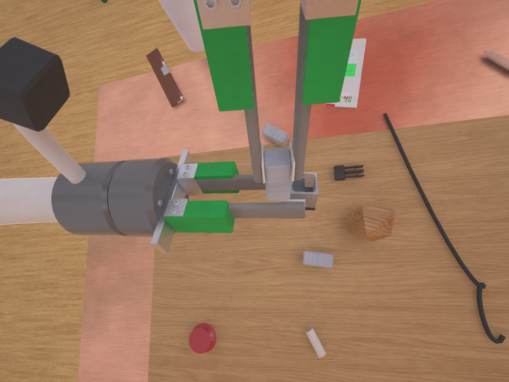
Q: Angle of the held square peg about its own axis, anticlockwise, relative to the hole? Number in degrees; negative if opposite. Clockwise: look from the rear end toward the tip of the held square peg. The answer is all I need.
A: 7

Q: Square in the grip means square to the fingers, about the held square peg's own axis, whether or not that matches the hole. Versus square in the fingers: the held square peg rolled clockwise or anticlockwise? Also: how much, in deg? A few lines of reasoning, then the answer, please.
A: Across its tip, its midline runs from (267, 192) to (288, 191)
Square in the fingers, that would run from (267, 192) to (288, 191)
So it's rolled about 0°
Final answer: 0 degrees

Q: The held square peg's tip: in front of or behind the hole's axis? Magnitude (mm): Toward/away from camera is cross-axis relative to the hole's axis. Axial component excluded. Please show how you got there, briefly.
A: Tip at (277, 191), hole at (303, 182)
Gap along the axis ≈ 1.3 mm
Pushed straight in, it lands at (277, 192)
Its miss has a component of 11.7 px toward the viewer
Scale that way ≈ 1.05 px/mm
Offset = 11.7 / 1.05 = 11.1 mm
Final answer: in front, 11.1 mm

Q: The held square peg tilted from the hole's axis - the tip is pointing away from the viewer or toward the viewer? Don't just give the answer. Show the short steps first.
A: Tip at (277, 191)
30 mm back along its center line: (277, 164)
If it were straight, that would be at (277, 166)
The difference has a component of 1.4 px away from the viewer
At about 1.14 px/mm, that's 1.4 / 1.14 = 1.2 mm
Its rear end leans asin(1.2 / 30) = 2° that way, so its tip points toward the viewer
Final answer: toward
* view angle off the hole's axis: 37 degrees
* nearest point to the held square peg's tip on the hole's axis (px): (304, 181)
